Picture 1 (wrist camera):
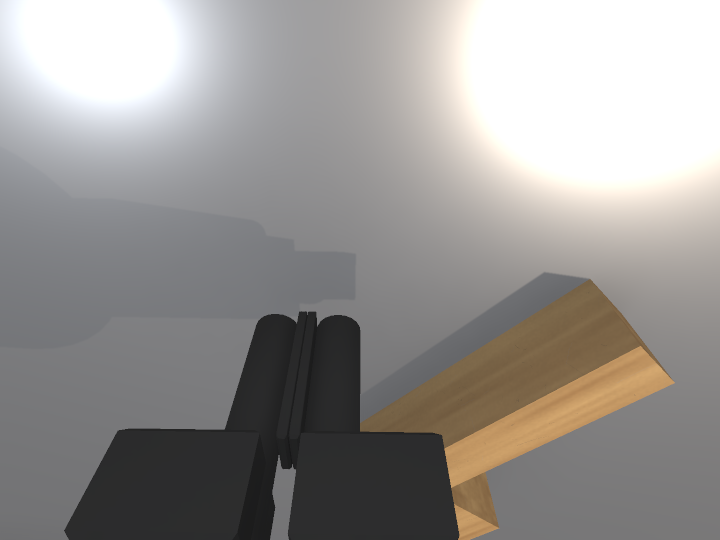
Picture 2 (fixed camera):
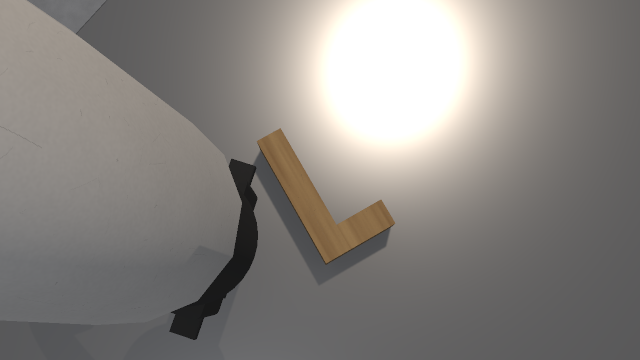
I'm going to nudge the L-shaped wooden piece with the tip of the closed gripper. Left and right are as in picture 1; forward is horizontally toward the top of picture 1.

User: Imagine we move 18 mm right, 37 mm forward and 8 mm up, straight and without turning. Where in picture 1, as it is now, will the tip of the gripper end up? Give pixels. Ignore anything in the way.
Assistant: (406, 174)

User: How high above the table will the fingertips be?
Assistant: 20 mm

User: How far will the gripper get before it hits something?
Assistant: All the way
